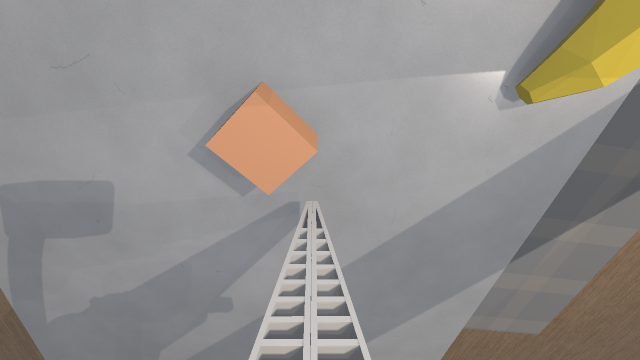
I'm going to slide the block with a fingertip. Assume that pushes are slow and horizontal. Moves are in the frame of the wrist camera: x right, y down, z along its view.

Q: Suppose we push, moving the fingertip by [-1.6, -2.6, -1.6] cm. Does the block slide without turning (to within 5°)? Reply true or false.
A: true
